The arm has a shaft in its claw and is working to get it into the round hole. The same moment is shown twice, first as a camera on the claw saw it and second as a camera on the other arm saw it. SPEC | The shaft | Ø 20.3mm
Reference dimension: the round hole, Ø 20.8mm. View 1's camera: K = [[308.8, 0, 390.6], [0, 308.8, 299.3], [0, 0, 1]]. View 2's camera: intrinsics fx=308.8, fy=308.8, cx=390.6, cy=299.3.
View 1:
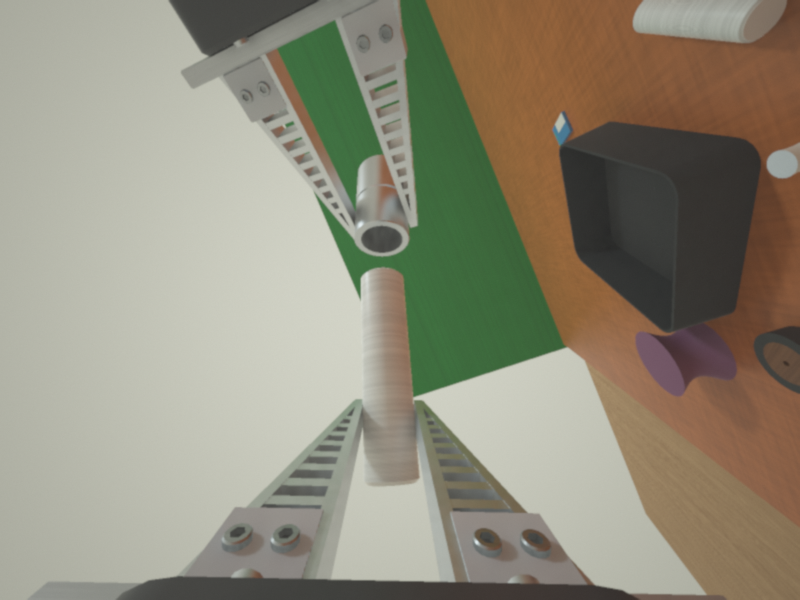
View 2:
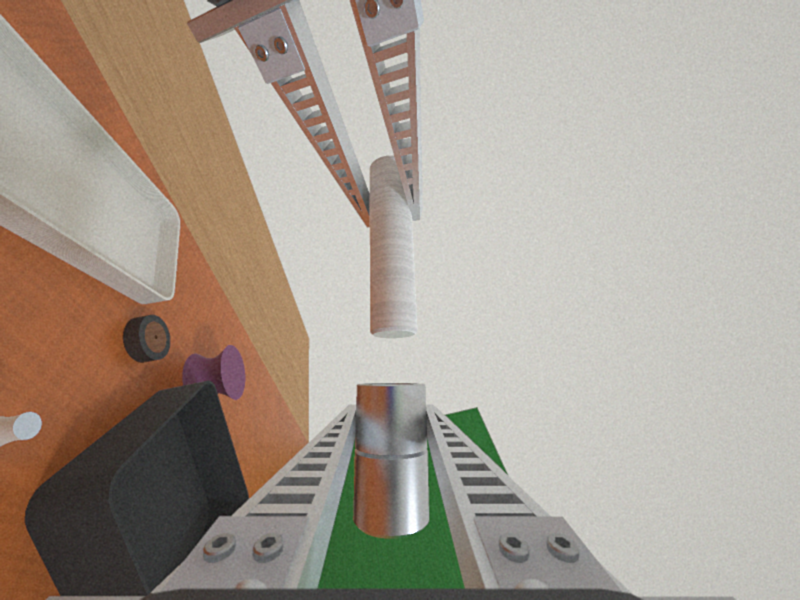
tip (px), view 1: [382, 277]
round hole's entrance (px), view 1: [381, 240]
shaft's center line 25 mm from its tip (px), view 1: [384, 326]
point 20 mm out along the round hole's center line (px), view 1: [381, 273]
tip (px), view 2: [393, 334]
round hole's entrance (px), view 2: [391, 383]
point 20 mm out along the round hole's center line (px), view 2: [391, 333]
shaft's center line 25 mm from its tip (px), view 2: [392, 279]
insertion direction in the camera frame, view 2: [0.00, 0.97, -0.23]
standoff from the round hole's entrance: 20.0 mm
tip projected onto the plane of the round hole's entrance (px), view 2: [394, 383]
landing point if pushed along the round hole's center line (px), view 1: [382, 244]
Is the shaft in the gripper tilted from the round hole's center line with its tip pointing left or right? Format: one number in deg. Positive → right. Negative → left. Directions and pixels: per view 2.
+1
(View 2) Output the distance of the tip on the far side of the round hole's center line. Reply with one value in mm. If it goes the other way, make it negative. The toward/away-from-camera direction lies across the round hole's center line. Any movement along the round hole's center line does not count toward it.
+3.3
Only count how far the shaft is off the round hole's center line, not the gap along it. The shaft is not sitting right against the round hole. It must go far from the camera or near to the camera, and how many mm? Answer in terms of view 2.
Near to the camera, by 3.3 mm.
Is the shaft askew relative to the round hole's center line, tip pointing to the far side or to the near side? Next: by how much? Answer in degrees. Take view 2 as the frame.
3° to the near side
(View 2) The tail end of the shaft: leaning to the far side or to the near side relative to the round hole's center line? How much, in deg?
3° to the far side
